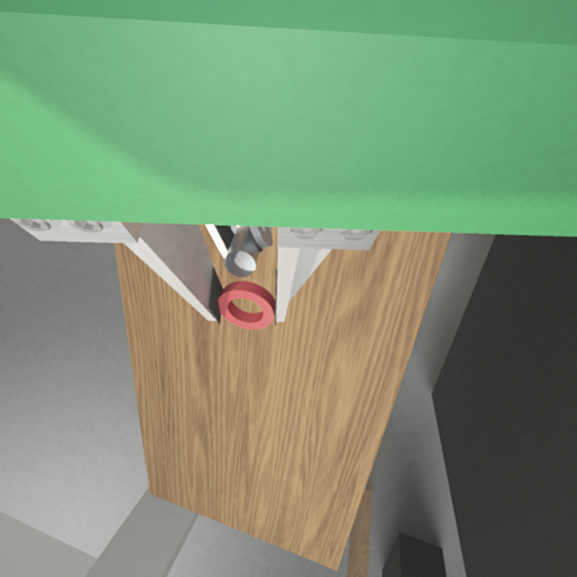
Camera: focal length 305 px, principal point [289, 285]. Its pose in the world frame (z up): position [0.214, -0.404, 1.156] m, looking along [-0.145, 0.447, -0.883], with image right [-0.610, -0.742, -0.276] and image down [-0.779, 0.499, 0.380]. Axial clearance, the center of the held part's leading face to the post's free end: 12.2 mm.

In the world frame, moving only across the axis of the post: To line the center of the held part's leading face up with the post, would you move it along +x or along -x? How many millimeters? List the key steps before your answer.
Move right ≈ -8.5 mm, along [-0.82, -0.50, -0.28]
Move farther from the camera ≈ -8.8 mm, along [-0.47, 0.87, -0.16]
x: -8.5 × -0.82 + -8.8 × -0.47 = 11.1 mm
Answer: +x, 11.1 mm
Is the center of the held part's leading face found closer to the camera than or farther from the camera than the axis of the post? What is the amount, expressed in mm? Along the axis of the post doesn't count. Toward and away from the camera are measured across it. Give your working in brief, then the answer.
Leading end at [249, 301], post at [239, 264]
Gap along the axis ≈ 12.2 mm
Pushed straight on, it lands at [253, 284]
Its miss has a component of 15.1 px farther from the camera
Scale that way ≈ 1.71 px/mm
Offset = 15.1 / 1.71 = 8.8 mm
Answer: Farther, 8.8 mm
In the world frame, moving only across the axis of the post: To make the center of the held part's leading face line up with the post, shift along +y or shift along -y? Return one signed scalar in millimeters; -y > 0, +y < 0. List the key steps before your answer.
Move right ≈ -8.5 mm, along [-0.82, -0.50, -0.28]
Move farther from the camera ≈ -8.8 mm, along [-0.47, 0.87, -0.16]
y: -8.5 × -0.5 + -8.8 × 0.87 = -3.4 mm
Answer: +3.4
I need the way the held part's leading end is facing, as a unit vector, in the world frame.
[0.32, -0.15, -0.93]
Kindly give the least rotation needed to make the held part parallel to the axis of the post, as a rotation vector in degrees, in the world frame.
[8, 0, 3]
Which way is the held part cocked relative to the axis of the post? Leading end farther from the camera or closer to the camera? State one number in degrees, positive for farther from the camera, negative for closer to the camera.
-8
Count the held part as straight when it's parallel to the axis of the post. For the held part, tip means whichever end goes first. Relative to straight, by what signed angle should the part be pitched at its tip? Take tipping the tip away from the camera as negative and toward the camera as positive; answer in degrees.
-8°
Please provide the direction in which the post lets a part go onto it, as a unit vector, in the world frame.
[0.33, 0.00, -0.95]
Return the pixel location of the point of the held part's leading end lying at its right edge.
[275, 310]
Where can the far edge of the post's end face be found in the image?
[236, 276]
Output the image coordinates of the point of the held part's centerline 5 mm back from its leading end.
[246, 309]
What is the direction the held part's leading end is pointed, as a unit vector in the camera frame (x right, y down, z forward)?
[0.17, -0.68, 0.71]
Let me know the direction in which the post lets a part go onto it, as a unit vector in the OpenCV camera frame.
[0.06, -0.61, 0.79]
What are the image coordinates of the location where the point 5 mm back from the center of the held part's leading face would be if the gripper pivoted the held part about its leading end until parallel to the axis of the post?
[247, 308]
